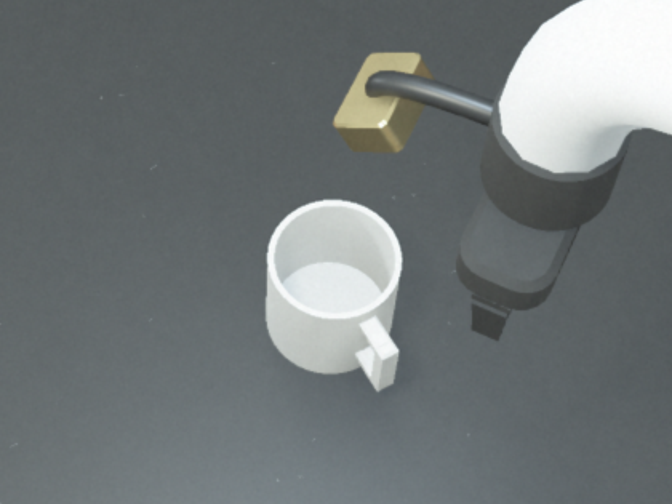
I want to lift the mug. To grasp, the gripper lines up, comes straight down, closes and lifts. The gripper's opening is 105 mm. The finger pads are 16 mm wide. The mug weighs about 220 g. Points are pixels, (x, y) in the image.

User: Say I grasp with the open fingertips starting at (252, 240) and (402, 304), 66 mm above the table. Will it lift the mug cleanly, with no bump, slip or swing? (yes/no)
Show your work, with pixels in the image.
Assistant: Way in: clear.
The fingers overlap it by 17 mm from their tips.
Width at the pads: 83 mm
Once gripped, the pads press on it head-on.
Weight: about 220 g
Center of mass: (335, 299), 6 mm horizontally from the middle of where it's gripped
The pads can hold that.
Answer: yes
